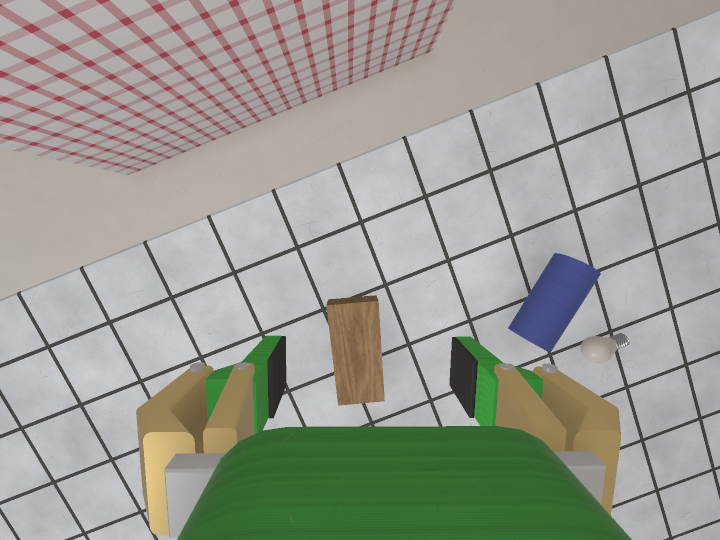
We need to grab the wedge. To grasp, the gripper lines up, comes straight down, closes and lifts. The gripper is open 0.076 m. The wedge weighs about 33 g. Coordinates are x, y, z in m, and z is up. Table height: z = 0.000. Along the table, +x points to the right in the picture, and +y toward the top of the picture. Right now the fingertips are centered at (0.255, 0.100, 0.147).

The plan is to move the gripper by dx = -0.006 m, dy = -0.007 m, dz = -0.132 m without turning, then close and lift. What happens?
It's held firmly, and lifts cleanly.

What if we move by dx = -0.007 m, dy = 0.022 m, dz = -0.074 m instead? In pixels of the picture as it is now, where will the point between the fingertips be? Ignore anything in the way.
(351, 285)

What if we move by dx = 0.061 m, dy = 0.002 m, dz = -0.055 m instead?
(461, 320)
